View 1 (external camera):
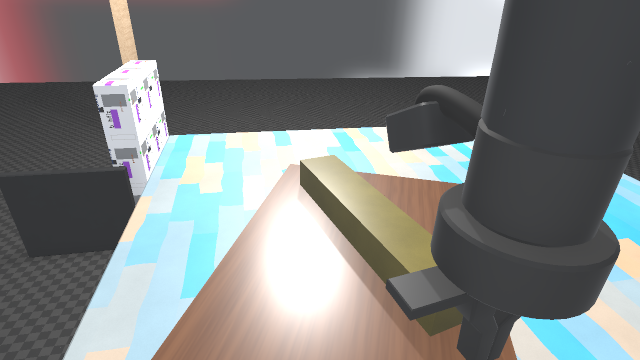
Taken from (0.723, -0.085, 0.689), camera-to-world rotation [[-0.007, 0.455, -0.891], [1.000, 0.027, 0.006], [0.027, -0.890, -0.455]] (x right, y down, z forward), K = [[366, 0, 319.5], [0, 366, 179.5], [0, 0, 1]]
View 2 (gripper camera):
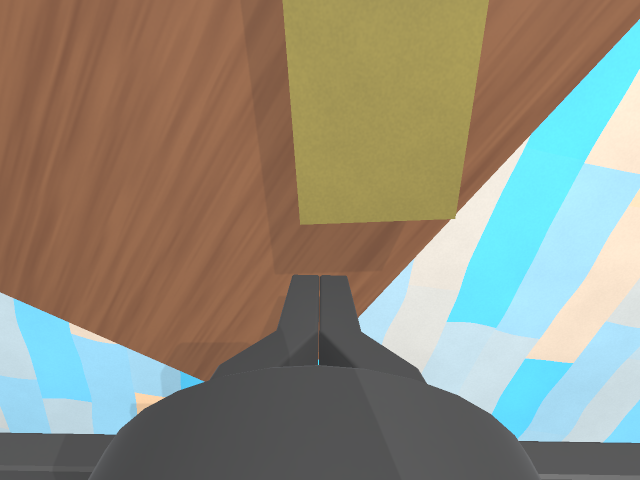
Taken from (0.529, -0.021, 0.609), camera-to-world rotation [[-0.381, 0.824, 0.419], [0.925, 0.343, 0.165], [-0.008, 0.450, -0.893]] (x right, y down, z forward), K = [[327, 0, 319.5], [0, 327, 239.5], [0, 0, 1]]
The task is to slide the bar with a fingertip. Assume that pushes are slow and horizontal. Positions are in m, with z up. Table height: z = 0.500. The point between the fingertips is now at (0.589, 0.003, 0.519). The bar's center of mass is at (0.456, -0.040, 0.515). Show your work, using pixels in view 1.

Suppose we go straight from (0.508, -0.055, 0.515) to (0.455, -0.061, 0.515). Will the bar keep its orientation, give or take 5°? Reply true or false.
Center of mass: (368, 220)
Path: (357, 258) to (345, 218)
Looking along the push, its line passes 0.020 m left of the center of mass.
The fingertip meets that side 72° from head-on, so it slides along it, and the force ends up near the center of mass.
Answer: true
